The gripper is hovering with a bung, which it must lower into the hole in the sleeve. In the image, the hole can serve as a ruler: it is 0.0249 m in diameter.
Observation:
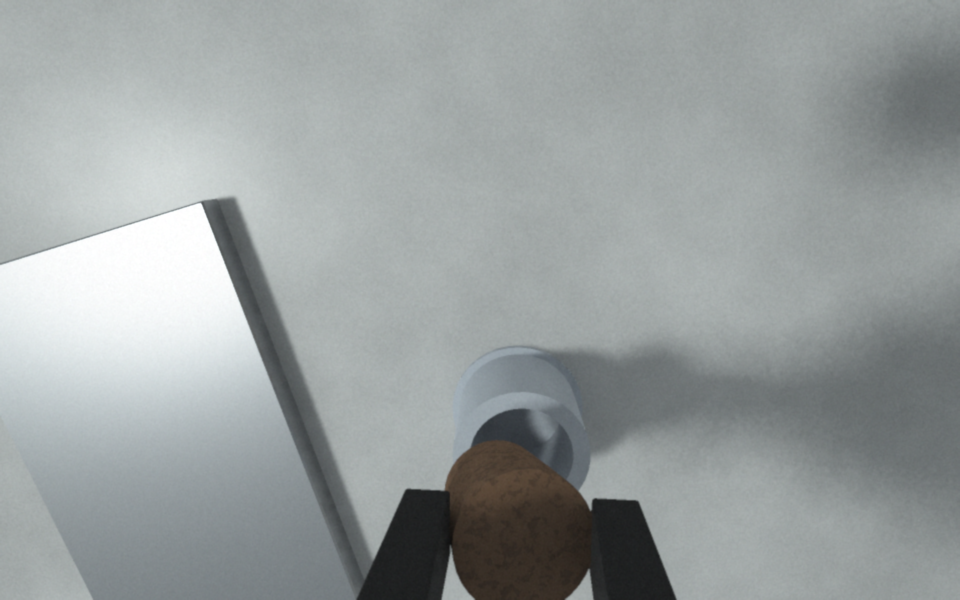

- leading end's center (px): (495, 491)
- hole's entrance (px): (521, 456)
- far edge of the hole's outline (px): (523, 503)
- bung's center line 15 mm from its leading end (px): (510, 516)
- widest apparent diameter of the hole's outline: 104 px
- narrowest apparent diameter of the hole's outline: 94 px
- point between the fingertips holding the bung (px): (519, 526)
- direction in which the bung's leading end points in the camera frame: [-0.17, -0.01, 0.99]
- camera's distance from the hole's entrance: 14.9 cm
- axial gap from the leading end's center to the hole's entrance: 14.3 mm
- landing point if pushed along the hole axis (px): (495, 459)
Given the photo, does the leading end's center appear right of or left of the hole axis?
left
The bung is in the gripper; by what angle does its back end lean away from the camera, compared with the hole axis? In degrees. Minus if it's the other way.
-12
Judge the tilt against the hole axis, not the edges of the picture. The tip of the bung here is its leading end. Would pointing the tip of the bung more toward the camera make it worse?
No
